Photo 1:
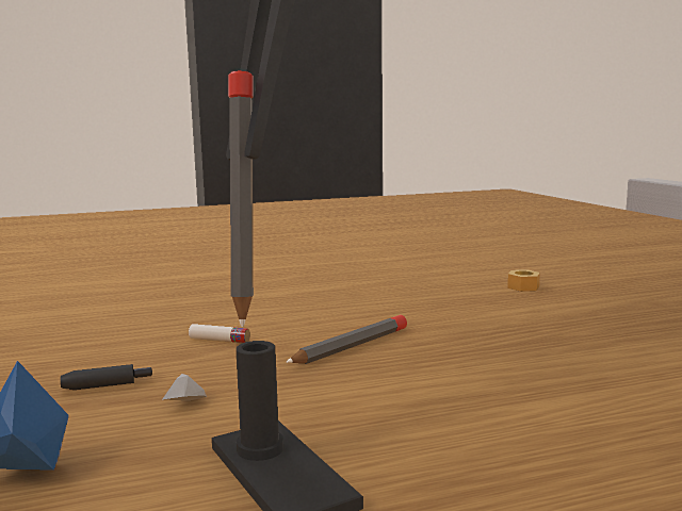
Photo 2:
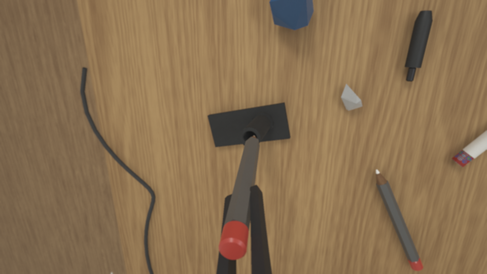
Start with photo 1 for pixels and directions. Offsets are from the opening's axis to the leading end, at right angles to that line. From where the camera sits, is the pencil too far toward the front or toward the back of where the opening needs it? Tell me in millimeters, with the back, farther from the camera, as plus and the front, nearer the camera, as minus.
+4.7 mm
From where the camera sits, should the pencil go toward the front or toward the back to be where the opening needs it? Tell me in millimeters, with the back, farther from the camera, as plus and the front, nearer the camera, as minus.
-4.7 mm
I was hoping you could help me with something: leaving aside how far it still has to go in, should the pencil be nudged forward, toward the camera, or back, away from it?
forward
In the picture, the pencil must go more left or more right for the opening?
More right
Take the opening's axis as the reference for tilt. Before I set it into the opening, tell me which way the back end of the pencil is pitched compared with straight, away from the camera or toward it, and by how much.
Away from the camera by 10°
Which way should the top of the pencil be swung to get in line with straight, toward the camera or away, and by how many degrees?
Toward the camera, 10°
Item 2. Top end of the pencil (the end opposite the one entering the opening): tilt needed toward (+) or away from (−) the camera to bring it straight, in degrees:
10°
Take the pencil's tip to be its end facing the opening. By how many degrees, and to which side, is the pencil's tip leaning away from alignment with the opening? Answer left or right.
2 degrees, left
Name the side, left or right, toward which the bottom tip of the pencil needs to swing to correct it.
right
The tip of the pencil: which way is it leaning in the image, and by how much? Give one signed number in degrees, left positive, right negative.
2°
